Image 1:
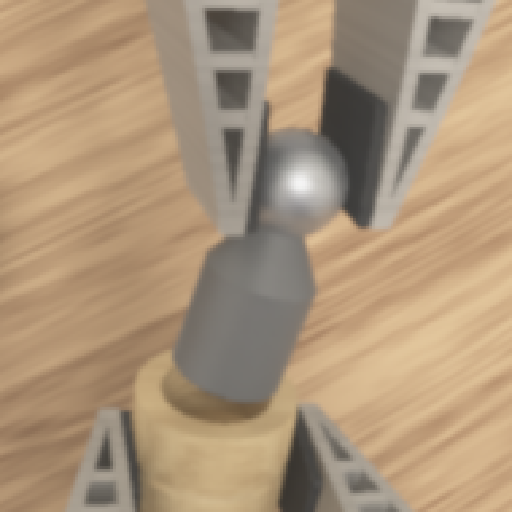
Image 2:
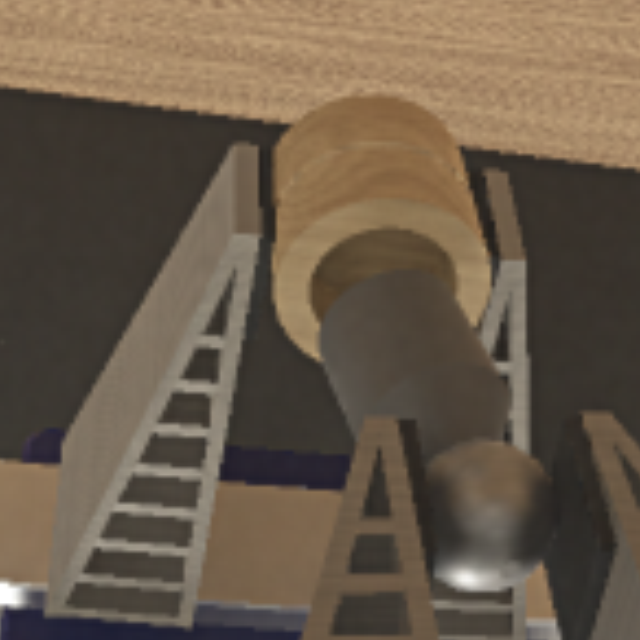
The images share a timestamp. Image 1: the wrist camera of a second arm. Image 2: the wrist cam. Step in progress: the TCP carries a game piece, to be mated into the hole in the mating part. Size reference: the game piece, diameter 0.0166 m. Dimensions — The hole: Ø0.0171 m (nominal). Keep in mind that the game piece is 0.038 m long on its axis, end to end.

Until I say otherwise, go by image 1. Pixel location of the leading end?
(224, 371)

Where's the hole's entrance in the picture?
(217, 389)

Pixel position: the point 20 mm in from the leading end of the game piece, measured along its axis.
(269, 250)

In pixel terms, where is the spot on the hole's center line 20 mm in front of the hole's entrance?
(232, 271)

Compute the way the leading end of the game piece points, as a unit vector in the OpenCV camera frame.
[-0.22, 0.90, 0.38]

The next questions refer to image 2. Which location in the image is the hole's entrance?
(383, 289)

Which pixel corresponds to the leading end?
(387, 326)

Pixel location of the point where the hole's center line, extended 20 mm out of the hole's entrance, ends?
(402, 407)

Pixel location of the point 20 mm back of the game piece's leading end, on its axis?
(447, 446)

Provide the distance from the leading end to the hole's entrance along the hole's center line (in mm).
4.4

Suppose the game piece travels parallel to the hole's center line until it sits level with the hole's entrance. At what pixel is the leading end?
(383, 302)

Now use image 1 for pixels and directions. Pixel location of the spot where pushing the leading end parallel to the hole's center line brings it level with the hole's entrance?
(221, 396)

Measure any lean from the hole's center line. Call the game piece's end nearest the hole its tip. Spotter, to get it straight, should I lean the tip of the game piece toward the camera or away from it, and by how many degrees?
Away from the camera, 5°

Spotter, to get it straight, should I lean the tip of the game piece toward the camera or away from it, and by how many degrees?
Away from the camera, 5°

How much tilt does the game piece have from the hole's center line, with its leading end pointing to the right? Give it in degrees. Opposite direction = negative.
-11

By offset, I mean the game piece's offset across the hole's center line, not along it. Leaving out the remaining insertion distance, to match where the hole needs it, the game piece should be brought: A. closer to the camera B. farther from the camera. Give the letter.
B

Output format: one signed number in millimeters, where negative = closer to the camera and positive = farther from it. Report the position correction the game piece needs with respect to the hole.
1.6
